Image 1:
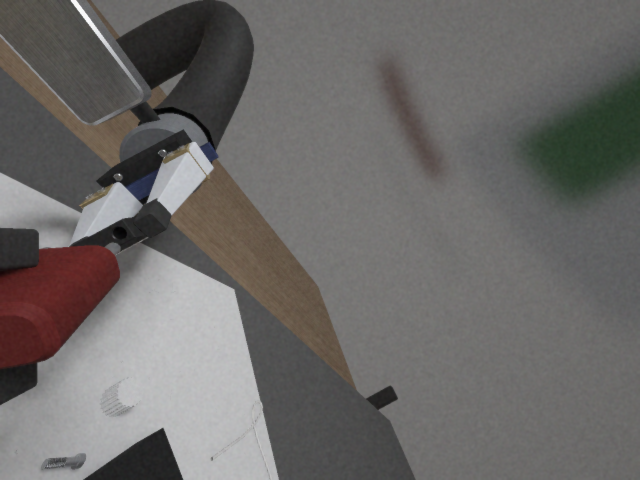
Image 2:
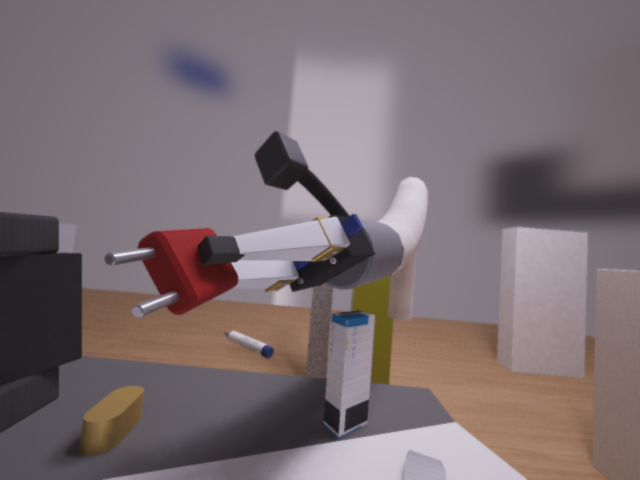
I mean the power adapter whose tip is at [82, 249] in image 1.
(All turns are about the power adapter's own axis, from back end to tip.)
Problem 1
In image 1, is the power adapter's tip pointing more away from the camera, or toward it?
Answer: away
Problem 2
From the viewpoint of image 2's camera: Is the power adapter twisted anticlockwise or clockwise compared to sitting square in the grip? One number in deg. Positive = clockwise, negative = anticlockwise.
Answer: 5
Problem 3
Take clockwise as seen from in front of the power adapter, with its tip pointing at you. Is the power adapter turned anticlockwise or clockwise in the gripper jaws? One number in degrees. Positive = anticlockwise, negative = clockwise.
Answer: -5
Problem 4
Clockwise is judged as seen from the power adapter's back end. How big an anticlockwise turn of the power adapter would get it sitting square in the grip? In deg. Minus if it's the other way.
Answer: -5
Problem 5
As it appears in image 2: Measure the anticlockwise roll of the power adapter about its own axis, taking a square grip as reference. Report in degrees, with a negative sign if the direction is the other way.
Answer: -5
